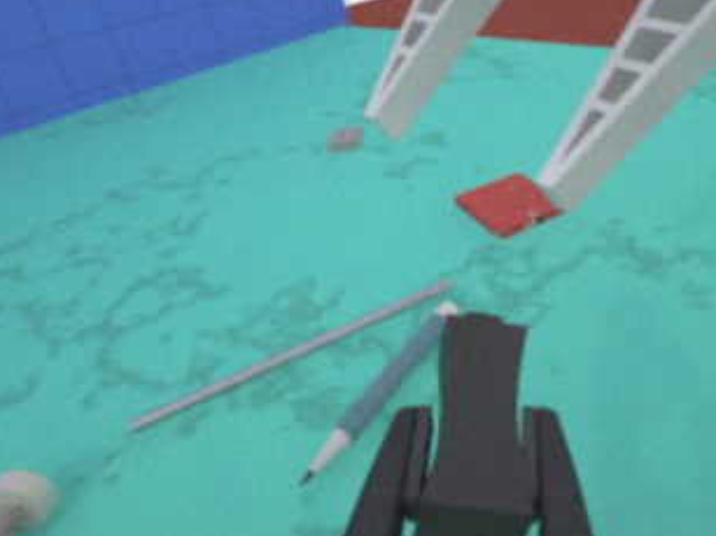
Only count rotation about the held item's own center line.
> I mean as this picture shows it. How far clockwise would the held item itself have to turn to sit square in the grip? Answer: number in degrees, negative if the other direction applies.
-11
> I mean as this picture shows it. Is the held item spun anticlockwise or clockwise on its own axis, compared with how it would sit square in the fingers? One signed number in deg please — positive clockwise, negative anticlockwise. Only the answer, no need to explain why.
11
